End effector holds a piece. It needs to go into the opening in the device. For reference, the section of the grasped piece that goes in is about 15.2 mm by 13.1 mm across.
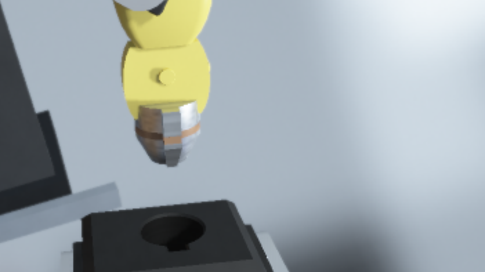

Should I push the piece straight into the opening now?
Yes. It's lined up and straight, so push it straight in.
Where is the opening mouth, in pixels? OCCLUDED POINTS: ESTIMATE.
[171, 228]
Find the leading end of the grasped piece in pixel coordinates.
[168, 156]
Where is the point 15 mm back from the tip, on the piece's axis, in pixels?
[165, 87]
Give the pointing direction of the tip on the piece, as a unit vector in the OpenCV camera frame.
[0.08, 0.91, 0.41]
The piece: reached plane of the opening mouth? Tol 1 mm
No
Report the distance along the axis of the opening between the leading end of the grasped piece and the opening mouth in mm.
17.0 mm
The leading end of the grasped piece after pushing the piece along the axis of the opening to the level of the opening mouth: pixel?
[172, 228]
